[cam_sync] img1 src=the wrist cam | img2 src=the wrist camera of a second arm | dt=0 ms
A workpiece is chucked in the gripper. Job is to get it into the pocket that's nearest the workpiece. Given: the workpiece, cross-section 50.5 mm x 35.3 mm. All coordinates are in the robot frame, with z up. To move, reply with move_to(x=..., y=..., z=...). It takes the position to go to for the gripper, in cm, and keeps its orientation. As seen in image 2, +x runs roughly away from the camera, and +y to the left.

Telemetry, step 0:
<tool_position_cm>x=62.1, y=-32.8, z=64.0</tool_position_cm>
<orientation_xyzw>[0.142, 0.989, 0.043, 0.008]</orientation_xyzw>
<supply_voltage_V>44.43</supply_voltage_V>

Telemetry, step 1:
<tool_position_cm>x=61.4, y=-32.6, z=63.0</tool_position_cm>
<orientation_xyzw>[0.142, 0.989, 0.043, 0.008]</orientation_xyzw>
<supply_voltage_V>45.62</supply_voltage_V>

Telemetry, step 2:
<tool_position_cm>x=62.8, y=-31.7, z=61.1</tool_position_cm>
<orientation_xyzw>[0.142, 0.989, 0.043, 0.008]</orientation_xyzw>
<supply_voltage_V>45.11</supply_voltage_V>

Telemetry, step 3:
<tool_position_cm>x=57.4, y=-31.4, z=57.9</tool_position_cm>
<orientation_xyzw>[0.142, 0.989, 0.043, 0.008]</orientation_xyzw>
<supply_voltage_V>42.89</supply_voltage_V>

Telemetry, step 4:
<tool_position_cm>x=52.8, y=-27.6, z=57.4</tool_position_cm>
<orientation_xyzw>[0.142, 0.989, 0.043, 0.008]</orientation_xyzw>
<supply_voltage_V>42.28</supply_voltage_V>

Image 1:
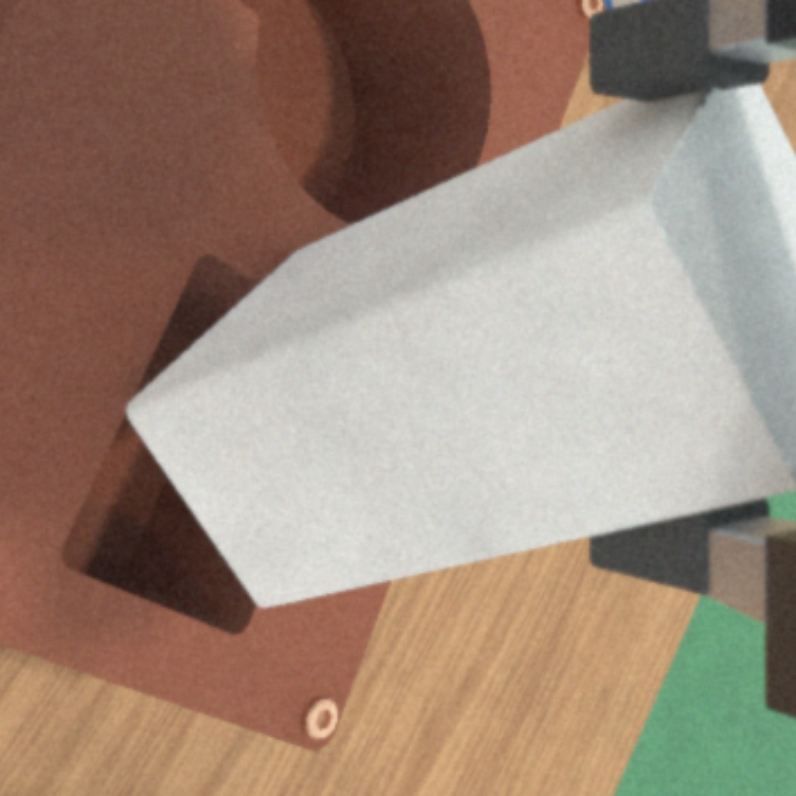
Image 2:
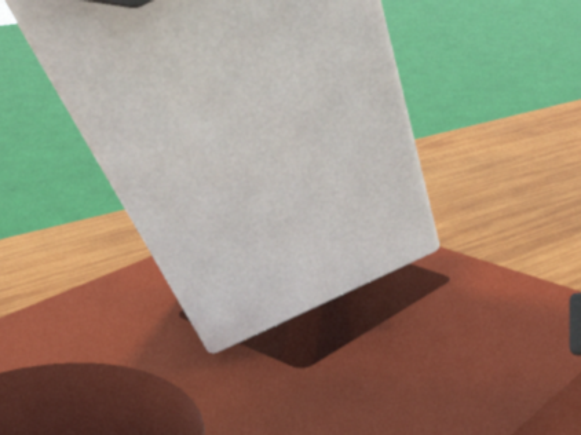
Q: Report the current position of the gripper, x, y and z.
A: x=52.8, y=-27.6, z=57.4
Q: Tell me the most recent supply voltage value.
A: 42.28 V
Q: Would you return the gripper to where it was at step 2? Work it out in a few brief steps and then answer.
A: Now at x=52.8, y=-27.6, z=57.4
Move by x=10.0, y=-4.1, z=3.7
x: 52.8 + 10.0 = 62.8
y: -27.6 - 4.1 = -31.7
z: 57.4 + 3.7 = 61.1
Answer: move_to(x=62.8, y=-31.7, z=61.1)
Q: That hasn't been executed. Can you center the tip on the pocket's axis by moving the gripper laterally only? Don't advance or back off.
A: move_to(x=53.3, y=-28.0, z=57.4)
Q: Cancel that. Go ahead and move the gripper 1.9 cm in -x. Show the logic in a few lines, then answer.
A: Now at x=52.8, y=-27.6, z=57.4
Move by x=-1.9, y=0.0, z=0.0
x: 52.8 - 1.9 = 50.9
y: -27.6 + 0.0 = -27.6
z: 57.4 + 0.0 = 57.4
Answer: move_to(x=50.9, y=-27.6, z=57.4)
